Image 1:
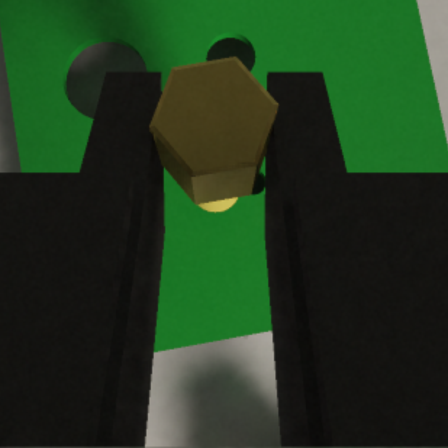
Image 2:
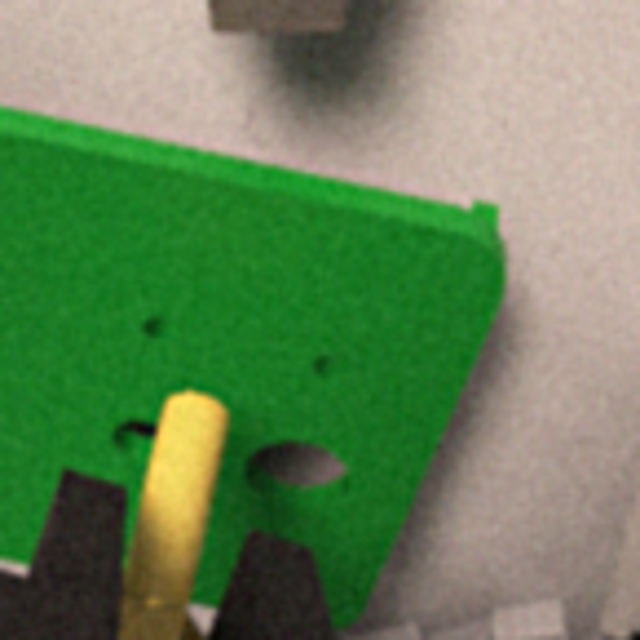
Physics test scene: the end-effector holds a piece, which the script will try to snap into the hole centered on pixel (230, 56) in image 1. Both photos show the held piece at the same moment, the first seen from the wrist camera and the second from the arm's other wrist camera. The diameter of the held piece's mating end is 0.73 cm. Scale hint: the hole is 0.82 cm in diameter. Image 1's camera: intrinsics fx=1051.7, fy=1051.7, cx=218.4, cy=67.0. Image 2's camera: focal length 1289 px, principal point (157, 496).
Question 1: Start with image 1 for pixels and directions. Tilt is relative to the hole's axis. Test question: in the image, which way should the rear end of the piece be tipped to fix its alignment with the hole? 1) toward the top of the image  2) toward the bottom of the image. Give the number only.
2
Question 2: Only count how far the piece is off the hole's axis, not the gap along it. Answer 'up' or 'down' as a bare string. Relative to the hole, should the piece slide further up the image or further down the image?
up
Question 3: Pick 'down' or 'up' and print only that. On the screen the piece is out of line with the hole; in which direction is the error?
down
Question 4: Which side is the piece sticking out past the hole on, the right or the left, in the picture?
left
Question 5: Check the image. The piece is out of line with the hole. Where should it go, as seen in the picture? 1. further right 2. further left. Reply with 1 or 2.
1
